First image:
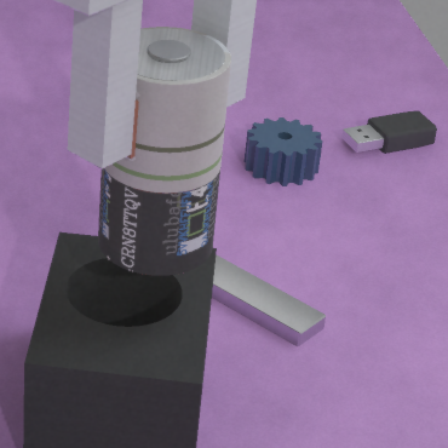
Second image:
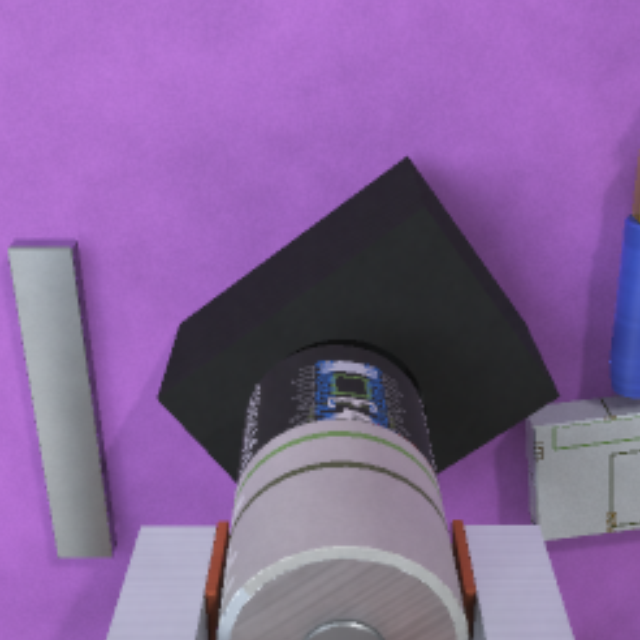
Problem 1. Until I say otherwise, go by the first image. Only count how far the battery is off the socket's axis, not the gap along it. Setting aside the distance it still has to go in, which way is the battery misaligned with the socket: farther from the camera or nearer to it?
Nearer
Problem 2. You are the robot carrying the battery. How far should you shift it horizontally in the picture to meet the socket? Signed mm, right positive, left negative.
-8 mm
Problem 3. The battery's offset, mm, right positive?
8 mm
